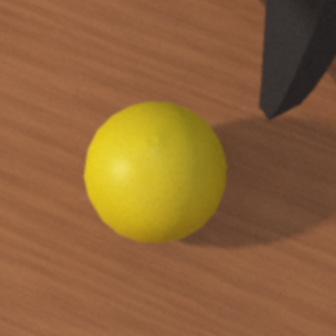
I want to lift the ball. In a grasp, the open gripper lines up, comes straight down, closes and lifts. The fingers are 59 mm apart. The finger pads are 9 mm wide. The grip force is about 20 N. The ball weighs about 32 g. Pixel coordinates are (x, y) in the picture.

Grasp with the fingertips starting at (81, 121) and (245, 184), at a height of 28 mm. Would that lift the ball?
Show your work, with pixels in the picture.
Way in: clear.
The fingers overlap it by 18 mm from their tips.
Width at the pads: 44 mm
Once gripped, the pads press on it about 10° from head-on.
Weight: about 32 g
Center of mass: (155, 171), 5 mm horizontally from the middle of where it's gripped
The pads can hold that.
Answer: Yes.
